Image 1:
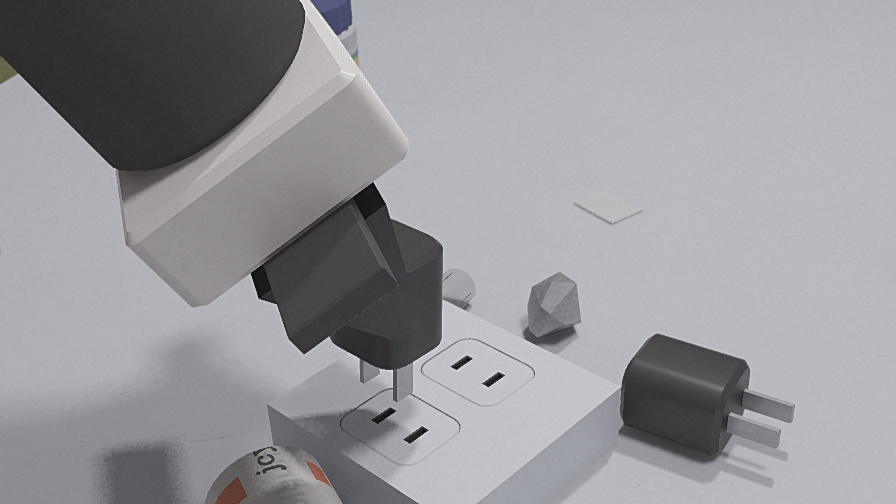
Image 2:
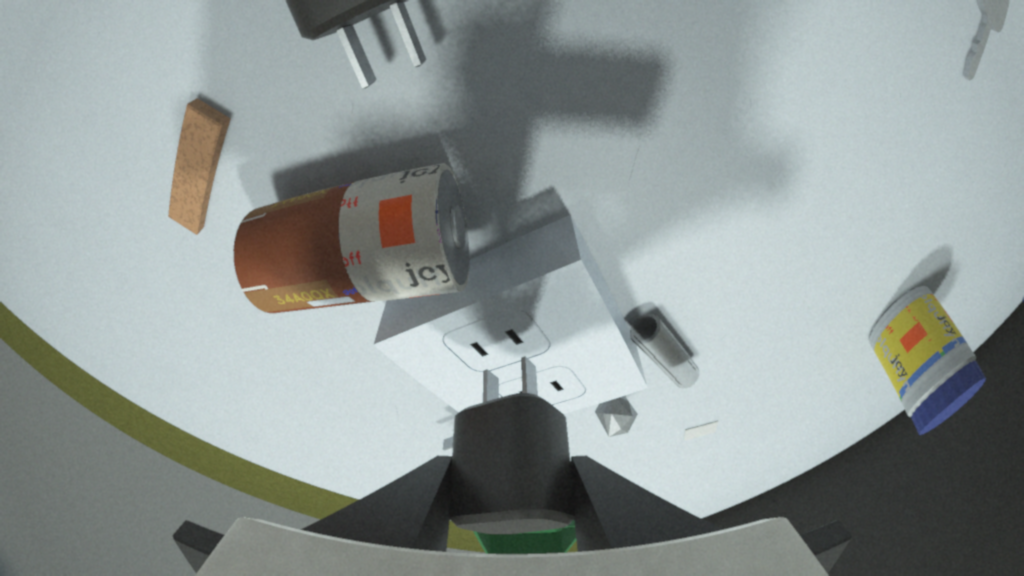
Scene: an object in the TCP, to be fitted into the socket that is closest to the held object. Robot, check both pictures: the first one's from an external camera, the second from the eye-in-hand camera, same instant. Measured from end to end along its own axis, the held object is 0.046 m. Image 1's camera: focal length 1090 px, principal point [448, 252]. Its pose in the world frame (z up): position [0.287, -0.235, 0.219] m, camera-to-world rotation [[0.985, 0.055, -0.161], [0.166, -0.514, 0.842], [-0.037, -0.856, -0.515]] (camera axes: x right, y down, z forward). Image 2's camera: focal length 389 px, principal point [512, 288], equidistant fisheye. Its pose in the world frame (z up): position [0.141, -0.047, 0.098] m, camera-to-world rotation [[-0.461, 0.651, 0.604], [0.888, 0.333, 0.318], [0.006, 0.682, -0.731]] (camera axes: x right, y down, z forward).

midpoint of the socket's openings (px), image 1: [399, 425]
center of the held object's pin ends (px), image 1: [386, 388]
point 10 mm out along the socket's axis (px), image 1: [397, 396]
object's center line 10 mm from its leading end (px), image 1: [386, 358]
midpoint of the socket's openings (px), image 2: [496, 343]
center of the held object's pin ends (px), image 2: [509, 367]
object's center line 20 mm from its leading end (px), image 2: [510, 430]
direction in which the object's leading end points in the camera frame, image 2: [-0.02, -0.73, 0.69]
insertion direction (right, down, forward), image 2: [-0.01, -0.68, 0.73]
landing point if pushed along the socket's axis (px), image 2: [509, 339]
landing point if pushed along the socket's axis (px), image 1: [388, 417]
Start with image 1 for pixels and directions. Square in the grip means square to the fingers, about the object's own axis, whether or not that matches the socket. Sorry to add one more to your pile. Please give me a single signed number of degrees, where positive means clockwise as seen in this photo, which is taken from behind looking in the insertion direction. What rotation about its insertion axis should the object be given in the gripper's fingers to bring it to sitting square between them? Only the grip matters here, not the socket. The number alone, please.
31
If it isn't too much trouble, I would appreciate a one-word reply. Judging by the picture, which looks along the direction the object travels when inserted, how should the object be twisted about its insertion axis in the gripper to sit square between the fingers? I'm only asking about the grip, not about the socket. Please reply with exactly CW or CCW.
CW
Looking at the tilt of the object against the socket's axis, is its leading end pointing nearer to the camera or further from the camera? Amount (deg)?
2 degrees nearer
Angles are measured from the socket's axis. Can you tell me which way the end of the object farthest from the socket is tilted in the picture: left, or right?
Right
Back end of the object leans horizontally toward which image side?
Right
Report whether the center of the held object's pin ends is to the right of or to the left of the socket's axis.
left
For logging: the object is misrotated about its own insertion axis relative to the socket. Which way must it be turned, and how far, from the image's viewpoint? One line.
clockwise 2 degrees
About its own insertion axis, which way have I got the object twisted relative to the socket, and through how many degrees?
Counterclockwise, through 2 degrees.
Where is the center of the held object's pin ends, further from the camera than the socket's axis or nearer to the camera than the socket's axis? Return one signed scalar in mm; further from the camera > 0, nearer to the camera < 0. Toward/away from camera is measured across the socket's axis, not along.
3
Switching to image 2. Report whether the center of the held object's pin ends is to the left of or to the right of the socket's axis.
right
